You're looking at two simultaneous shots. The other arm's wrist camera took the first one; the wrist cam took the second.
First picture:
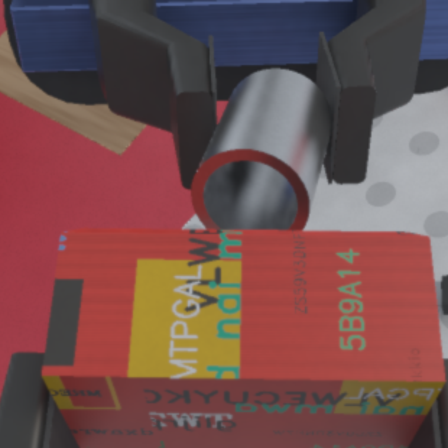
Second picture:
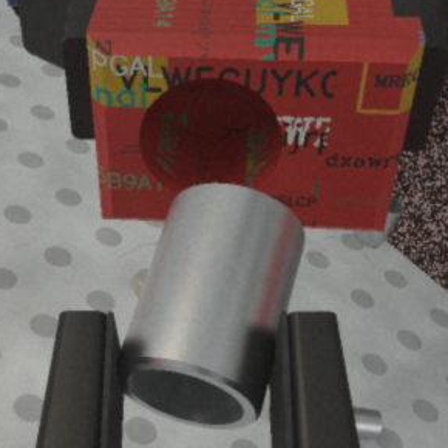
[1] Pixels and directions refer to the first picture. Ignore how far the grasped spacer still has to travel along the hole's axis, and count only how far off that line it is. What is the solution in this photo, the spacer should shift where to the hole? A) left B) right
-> B

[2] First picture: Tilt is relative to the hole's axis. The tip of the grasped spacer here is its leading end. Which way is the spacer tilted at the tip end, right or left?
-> Left

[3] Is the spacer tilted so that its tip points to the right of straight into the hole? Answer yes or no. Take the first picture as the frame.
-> no

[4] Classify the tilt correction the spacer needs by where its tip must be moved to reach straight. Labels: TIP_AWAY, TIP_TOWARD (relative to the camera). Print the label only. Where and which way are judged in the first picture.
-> TIP_AWAY

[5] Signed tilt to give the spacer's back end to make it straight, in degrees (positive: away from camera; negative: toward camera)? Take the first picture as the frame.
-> -18°

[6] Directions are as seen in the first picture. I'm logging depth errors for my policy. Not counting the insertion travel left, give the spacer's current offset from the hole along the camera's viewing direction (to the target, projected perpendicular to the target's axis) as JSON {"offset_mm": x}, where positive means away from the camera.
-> {"offset_mm": 2.5}
